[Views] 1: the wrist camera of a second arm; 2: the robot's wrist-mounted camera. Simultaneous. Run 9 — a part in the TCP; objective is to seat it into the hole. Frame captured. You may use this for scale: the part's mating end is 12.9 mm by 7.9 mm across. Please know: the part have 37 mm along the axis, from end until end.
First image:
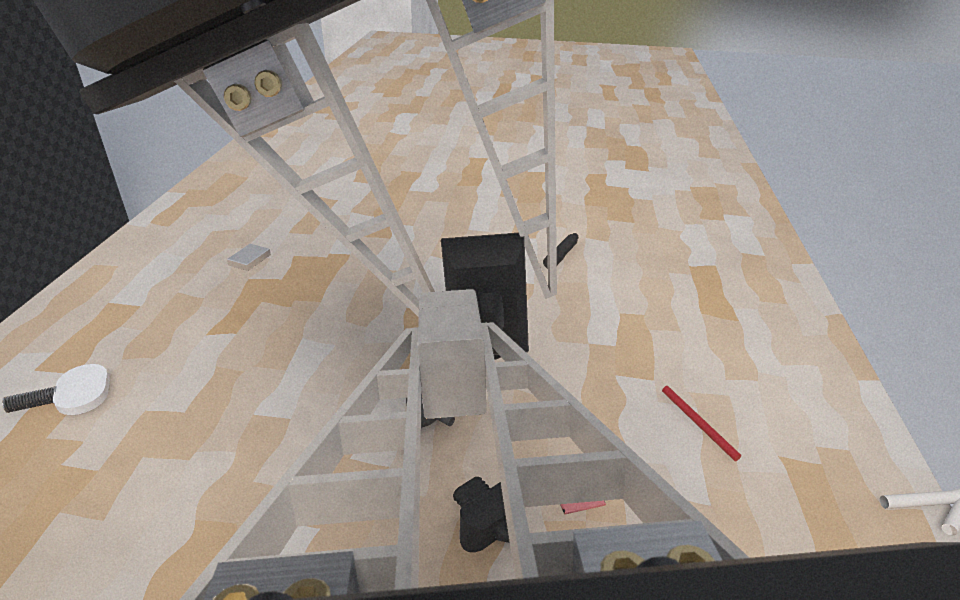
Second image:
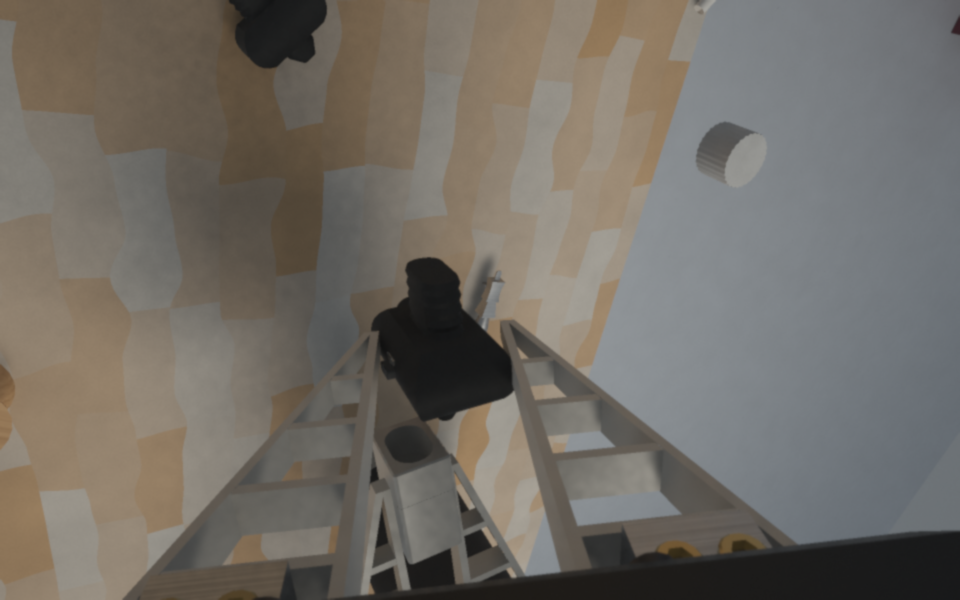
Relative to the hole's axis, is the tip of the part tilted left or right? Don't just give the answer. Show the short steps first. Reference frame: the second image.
Tip at (444, 413)
30 mm back along its center line: (433, 299)
If it were straight, that would be at (428, 299)
The difference has a component of 5.9 px right
At about 4.59 px/mm, that's 5.9 / 4.59 = 1.3 mm
Its tail end leans asin(1.3 / 30) = 2° that way, so its tip points left
Final answer: left
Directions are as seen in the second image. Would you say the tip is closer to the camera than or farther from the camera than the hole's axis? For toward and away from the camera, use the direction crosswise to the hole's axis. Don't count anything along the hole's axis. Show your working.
The second image: tip at (444, 413), hole at (408, 443)
The first image: tip at (489, 323), hole at (449, 324)
Let g be the gap along the axis, d the offset away from the second image's camera, and s the offset to the right in the second image
s ≈ 9.2 mm
In the second image it looks 5.1 mm out along the axis: 0.81 g + 0.59 d - 0.02 s = 5.1
In the first image it looks -0.4 mm out along the axis: 0.45 g - 0.86 d + 0.24 s = -0.4
Solving: g = 3.1 mm, d = 4.7 mm
Final answer: farther
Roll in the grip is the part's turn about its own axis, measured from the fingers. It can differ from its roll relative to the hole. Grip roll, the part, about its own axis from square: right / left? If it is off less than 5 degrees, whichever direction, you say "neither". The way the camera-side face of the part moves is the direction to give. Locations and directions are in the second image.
right
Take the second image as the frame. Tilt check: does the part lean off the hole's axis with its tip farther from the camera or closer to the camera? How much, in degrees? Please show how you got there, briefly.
If it were straight, the part would be seen about 56° from end-on
It's seen about 56° from end-on
Its tail end leans 56 - 56 = 0°
Final answer: 0 degrees
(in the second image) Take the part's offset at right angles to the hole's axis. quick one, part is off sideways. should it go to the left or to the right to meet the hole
to the left
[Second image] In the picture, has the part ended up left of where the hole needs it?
No
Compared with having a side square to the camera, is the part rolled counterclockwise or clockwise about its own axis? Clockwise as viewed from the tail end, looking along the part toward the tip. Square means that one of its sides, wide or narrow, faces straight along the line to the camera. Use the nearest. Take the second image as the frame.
counterclockwise
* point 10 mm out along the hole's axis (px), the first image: (448, 307)
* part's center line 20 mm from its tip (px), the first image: (486, 291)
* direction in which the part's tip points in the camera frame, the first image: [0.04, 0.43, -0.90]
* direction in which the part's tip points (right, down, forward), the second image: [0.05, 0.91, 0.41]
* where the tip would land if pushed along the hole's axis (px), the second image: (445, 424)
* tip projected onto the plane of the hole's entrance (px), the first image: (490, 329)
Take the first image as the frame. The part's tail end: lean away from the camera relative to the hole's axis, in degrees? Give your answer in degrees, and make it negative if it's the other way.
-1
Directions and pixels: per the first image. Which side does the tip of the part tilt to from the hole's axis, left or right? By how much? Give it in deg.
2 degrees left
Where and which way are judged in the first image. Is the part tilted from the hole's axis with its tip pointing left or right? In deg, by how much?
2 degrees left
